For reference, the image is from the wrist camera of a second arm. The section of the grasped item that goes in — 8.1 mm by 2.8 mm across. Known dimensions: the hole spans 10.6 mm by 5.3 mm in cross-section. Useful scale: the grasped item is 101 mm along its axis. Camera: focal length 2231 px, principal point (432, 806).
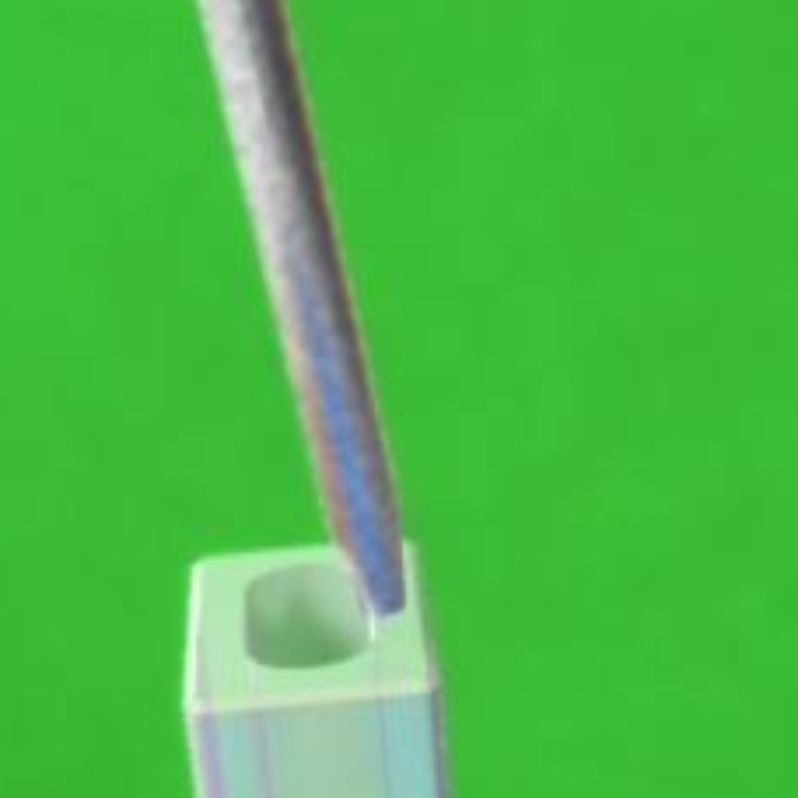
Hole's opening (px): (307, 613)
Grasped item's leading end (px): (383, 595)
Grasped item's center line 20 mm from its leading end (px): (260, 74)
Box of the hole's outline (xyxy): [242, 563, 374, 669]
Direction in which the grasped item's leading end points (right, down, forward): [0.21, 0.89, 0.41]
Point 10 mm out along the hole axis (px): (281, 379)
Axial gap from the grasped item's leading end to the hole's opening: 2.1 mm
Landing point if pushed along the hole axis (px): (388, 645)
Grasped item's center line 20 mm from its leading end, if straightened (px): (335, 69)

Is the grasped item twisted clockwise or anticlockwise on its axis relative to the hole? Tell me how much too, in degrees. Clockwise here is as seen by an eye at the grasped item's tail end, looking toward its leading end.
0°

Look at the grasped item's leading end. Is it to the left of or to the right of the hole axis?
Right

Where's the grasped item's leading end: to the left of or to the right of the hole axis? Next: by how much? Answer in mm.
Right, 3.1 mm

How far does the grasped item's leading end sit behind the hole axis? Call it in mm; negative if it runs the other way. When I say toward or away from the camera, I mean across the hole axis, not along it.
-3.9

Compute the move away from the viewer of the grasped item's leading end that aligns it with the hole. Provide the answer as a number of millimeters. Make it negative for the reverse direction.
3.9

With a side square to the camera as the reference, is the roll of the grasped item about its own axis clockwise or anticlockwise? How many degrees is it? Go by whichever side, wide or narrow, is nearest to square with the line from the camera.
Clockwise, 2°

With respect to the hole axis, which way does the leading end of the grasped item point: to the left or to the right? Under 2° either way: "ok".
Right

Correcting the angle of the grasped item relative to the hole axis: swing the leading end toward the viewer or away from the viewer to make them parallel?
Away

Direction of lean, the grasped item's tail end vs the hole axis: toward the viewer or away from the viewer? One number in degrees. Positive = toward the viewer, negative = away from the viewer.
-5
